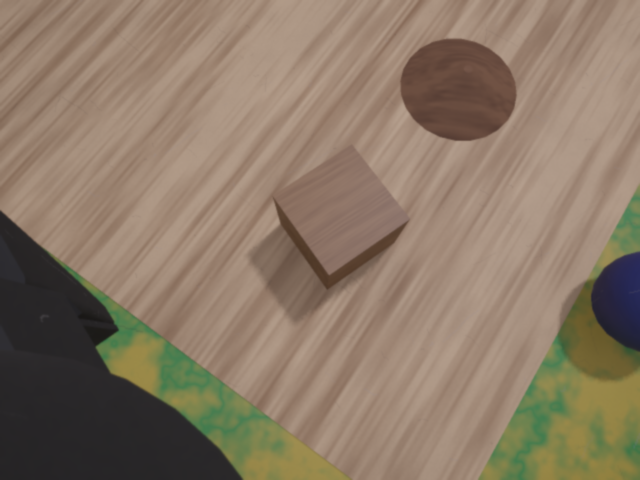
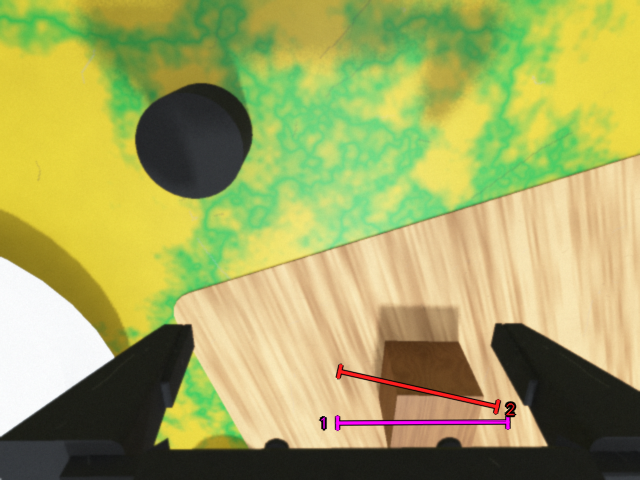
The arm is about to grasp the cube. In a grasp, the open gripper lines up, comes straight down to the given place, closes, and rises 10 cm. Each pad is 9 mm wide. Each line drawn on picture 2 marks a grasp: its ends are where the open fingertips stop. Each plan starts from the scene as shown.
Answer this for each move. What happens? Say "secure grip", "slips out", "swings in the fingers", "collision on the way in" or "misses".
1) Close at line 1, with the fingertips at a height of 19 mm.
secure grip
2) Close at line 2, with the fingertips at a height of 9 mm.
secure grip
